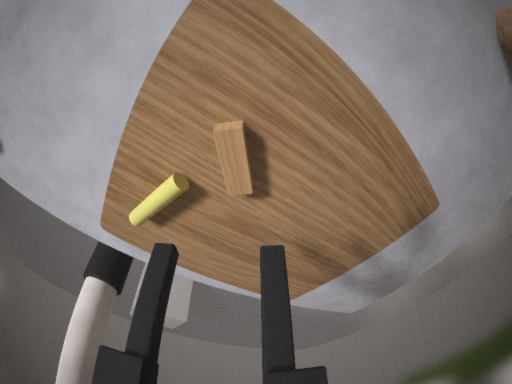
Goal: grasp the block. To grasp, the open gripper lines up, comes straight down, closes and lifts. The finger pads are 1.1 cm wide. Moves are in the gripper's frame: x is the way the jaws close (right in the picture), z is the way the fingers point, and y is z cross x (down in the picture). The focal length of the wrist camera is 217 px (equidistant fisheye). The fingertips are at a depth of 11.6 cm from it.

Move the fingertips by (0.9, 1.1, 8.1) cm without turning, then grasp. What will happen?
It's held firmly, and lifts cleanly.

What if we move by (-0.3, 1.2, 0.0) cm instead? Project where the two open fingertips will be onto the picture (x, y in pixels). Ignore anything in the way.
(178, 259) and (254, 262)

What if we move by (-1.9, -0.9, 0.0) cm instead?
(143, 237) and (224, 240)

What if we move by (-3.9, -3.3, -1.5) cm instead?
(85, 226) and (165, 232)

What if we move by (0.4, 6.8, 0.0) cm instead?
(206, 296) and (264, 297)
